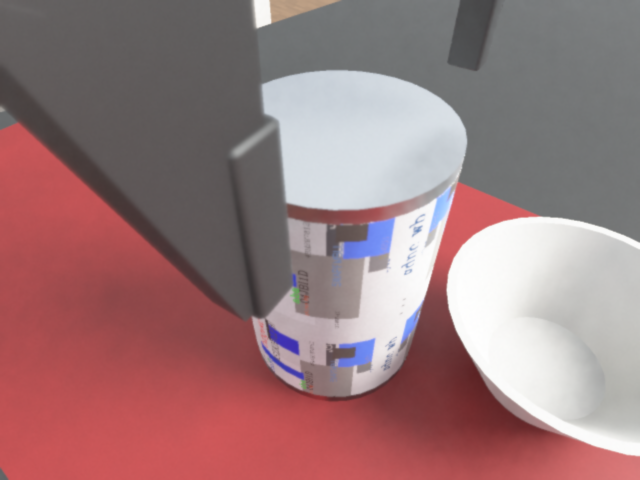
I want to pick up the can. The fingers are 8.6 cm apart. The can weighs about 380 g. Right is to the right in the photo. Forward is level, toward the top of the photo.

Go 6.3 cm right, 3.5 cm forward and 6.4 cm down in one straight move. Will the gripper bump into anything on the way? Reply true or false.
false
